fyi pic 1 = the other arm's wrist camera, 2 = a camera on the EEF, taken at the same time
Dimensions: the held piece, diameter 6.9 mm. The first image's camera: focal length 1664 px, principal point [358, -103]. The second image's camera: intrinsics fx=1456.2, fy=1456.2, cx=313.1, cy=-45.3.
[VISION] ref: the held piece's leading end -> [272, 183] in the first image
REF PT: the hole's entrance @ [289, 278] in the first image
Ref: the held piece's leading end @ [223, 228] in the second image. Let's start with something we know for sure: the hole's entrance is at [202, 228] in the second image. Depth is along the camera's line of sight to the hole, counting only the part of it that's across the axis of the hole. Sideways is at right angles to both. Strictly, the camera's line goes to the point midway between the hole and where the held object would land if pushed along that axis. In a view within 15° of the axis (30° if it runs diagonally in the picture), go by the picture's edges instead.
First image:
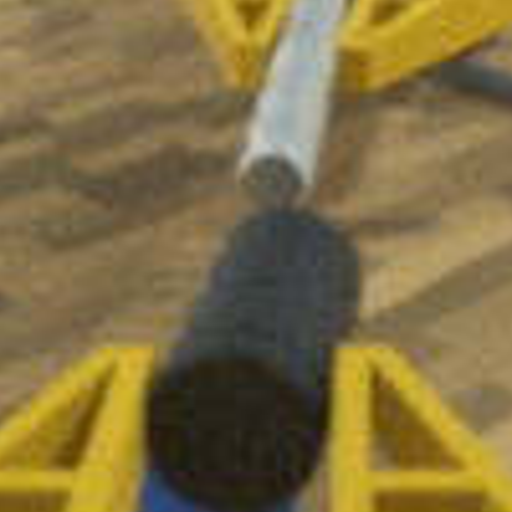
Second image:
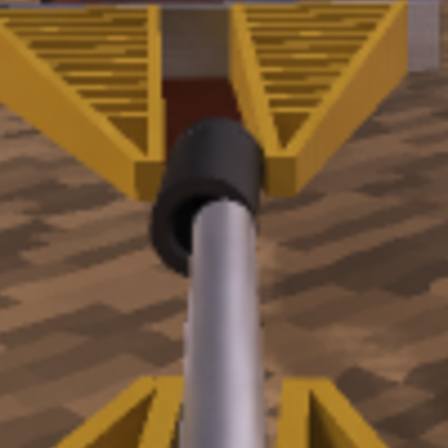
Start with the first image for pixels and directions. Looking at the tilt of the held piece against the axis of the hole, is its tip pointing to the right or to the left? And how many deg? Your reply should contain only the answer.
right, 4 deg

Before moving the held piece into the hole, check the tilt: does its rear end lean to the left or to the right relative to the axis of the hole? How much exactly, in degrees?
left, 4 deg
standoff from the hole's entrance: 0.0118 m
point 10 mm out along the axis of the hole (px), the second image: [196, 257]
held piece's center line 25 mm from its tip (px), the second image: [223, 309]

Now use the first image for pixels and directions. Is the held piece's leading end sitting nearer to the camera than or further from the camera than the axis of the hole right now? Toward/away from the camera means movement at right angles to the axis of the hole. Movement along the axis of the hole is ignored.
nearer

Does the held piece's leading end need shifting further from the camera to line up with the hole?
yes
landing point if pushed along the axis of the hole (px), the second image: [229, 195]
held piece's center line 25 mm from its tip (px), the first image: [296, 95]

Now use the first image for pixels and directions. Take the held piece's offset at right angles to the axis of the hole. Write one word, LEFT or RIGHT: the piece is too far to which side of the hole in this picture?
LEFT

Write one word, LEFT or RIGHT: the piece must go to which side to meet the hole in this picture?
RIGHT
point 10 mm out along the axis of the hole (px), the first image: [305, 234]
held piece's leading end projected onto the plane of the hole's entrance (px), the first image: [250, 231]
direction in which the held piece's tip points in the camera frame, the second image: [-0.06, -0.13, 0.99]

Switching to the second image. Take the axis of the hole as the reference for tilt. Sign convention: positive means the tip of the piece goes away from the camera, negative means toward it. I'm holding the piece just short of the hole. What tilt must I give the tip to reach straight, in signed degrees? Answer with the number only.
-2

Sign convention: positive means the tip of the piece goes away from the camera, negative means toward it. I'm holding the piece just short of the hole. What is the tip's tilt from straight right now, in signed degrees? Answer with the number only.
2

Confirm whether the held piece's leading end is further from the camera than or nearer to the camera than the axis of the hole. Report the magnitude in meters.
nearer, 0.0047 m

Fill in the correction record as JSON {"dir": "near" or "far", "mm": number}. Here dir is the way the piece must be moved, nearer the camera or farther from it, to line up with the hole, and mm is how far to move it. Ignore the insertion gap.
{"dir": "far", "mm": 4.7}
